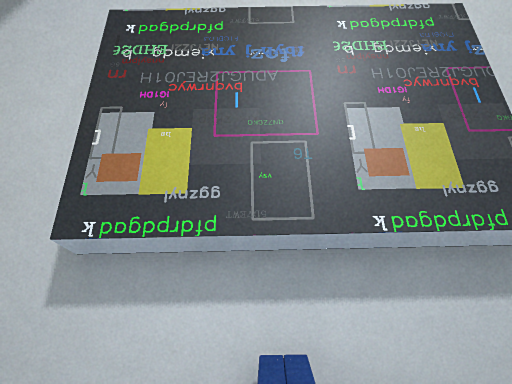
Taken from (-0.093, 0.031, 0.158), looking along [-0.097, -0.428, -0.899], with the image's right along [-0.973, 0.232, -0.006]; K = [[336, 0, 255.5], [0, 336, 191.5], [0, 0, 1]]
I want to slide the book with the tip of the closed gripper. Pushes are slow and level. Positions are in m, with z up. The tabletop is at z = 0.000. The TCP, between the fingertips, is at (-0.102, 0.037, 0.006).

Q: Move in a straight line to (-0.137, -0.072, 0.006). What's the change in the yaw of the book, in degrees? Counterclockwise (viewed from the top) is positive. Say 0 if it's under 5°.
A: 0

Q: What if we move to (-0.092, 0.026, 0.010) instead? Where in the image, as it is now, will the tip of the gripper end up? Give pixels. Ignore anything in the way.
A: (250, 342)
